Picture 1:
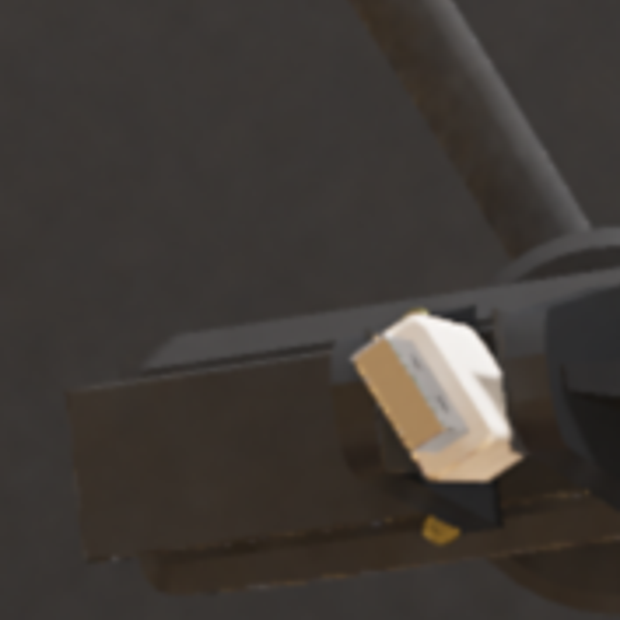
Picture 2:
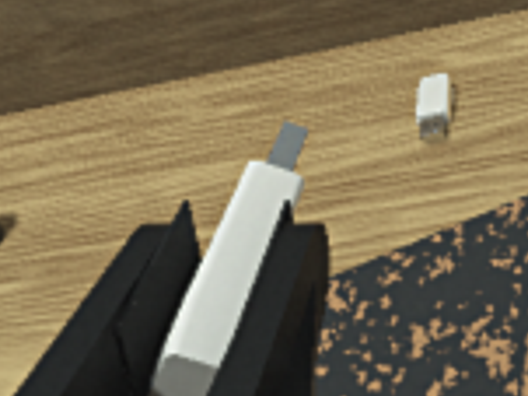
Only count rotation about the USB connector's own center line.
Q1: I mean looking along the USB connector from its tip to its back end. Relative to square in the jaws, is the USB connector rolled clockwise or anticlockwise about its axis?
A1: Anticlockwise

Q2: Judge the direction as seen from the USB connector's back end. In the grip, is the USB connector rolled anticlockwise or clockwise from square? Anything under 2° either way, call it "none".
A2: Clockwise

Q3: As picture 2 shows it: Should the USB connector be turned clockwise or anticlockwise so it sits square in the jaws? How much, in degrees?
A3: 26° anticlockwise

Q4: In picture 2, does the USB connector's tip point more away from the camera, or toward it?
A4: Away

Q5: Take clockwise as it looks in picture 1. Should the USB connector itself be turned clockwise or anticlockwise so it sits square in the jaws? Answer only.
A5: Clockwise
